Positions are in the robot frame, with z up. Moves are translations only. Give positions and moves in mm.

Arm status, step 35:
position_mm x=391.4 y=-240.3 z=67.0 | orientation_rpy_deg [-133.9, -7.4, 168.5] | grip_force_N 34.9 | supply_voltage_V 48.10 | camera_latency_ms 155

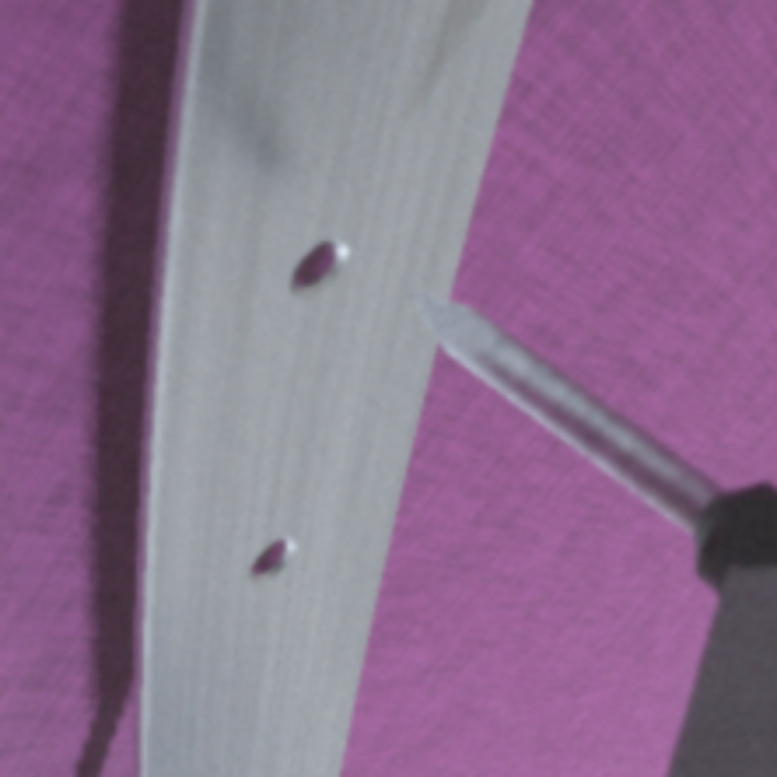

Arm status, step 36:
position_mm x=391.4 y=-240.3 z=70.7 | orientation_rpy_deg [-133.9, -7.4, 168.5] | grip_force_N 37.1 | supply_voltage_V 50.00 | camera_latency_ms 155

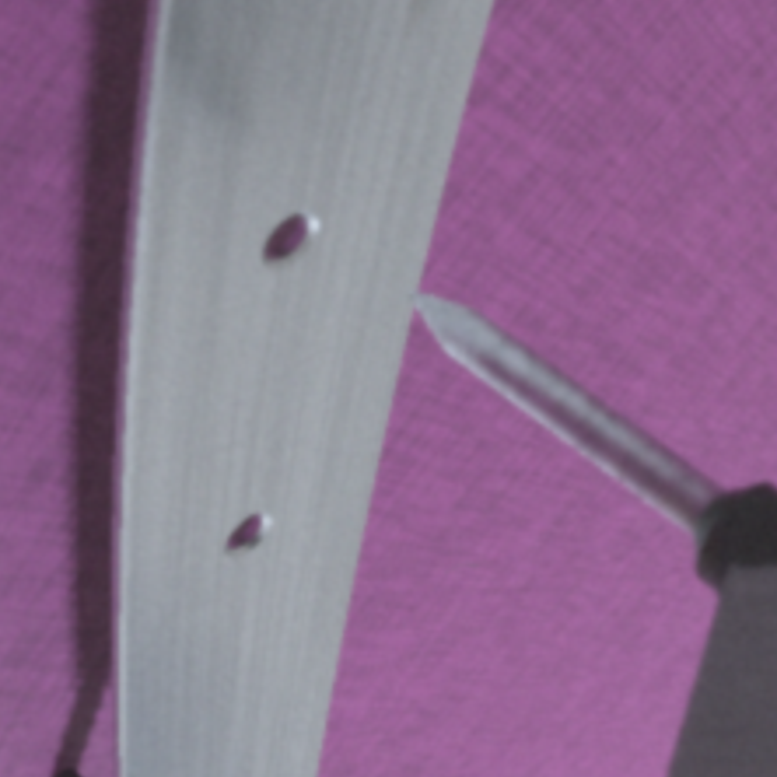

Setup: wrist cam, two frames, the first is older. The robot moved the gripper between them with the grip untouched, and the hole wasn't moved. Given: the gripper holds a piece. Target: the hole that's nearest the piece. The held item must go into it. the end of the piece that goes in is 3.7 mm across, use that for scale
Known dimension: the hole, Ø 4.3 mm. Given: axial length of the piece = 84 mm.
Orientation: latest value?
[-133.9, -7.4, 168.5]
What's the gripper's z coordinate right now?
70.7 mm
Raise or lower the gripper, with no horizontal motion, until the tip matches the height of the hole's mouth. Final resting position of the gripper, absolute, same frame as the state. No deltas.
x=391.4 y=-240.3 z=59.9
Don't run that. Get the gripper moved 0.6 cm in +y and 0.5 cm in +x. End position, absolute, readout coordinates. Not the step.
x=396.4 y=-234.3 z=70.7
